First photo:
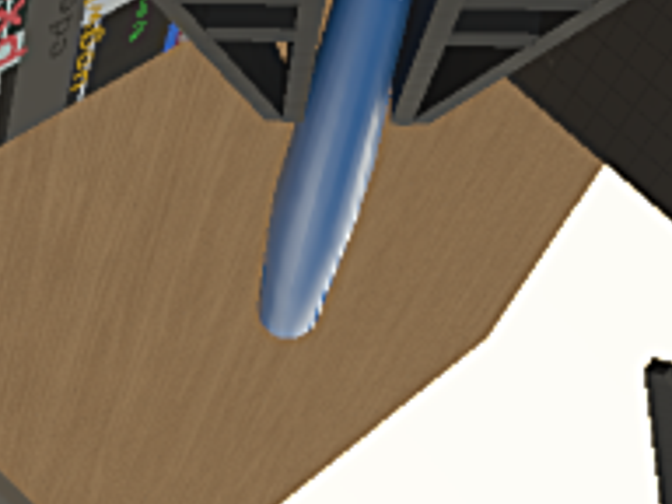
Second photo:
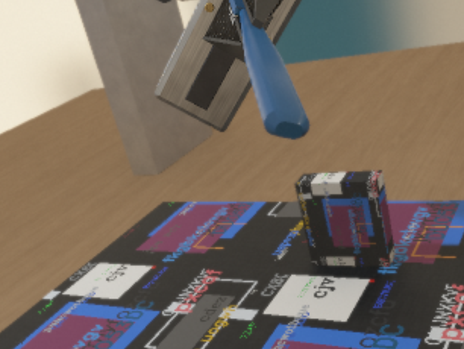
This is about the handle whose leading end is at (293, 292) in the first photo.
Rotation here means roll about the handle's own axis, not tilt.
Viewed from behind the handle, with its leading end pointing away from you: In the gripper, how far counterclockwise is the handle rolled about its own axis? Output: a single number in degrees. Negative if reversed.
-15

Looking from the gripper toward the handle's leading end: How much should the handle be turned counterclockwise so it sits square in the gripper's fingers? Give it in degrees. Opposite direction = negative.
15
